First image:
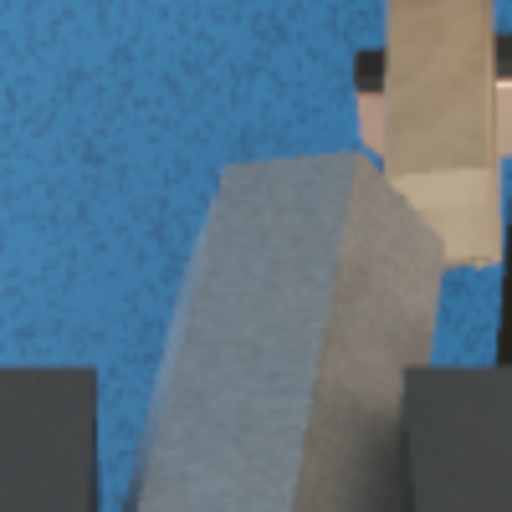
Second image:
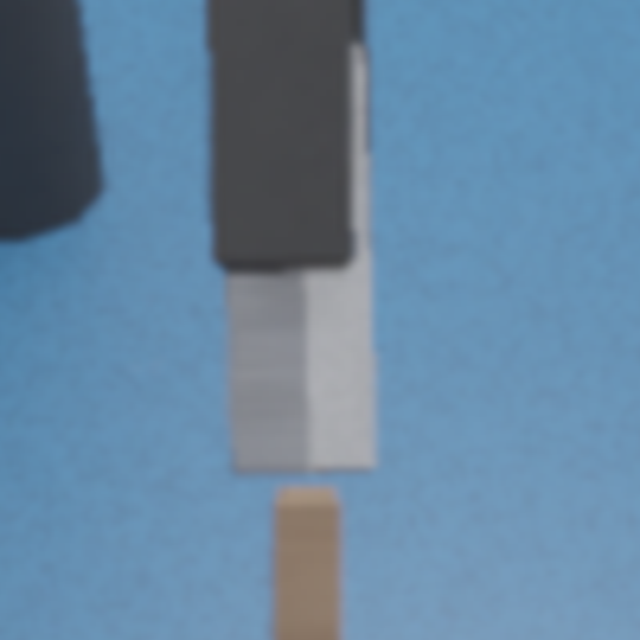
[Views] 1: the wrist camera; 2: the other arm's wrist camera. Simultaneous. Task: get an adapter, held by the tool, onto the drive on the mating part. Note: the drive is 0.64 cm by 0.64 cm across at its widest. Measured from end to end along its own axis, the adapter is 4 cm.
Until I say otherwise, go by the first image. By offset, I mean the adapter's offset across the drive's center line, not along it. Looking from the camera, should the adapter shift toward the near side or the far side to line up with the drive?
Near side
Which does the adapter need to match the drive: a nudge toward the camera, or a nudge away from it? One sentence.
It needs a nudge toward the camera.
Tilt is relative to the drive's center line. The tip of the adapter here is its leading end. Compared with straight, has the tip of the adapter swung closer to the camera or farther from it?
closer
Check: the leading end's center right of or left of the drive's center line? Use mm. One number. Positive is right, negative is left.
-7
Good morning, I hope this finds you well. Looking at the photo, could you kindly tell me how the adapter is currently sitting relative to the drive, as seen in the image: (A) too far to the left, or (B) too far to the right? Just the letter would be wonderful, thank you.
A
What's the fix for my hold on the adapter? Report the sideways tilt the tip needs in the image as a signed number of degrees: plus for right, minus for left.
-4°
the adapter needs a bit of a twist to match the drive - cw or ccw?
ccw
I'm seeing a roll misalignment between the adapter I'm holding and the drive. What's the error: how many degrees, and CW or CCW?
26° CW
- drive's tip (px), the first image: (442, 233)
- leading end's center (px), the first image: (314, 253)
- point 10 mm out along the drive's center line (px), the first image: (442, 326)
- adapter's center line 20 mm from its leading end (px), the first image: (272, 461)
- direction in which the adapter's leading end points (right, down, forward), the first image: [0.14, -0.58, 0.81]
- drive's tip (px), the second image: (307, 486)
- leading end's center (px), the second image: (302, 473)
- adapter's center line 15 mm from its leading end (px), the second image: (297, 316)
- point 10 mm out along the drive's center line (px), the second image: (307, 377)
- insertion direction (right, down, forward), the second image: [0.00, 0.99, 0.11]
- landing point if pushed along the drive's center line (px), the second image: (302, 481)
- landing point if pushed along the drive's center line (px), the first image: (315, 247)
